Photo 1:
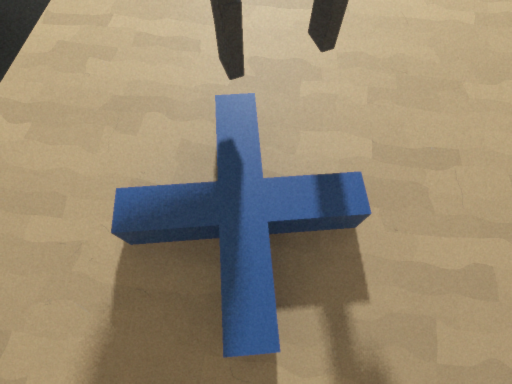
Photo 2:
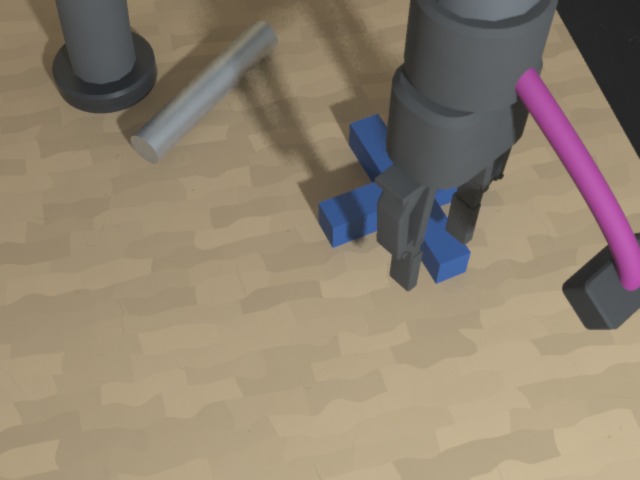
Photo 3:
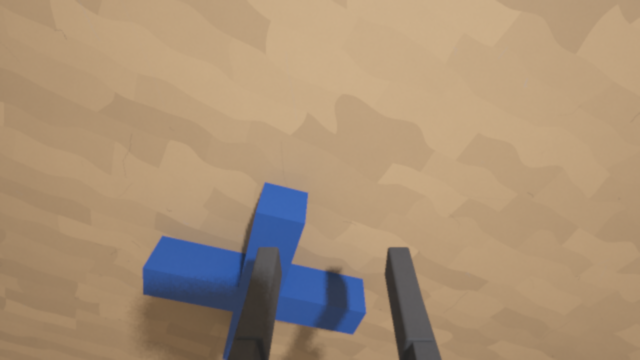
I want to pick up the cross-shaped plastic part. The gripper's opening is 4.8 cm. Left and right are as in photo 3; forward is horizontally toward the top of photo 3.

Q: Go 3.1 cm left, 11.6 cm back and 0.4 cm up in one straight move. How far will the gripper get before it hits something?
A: All the way
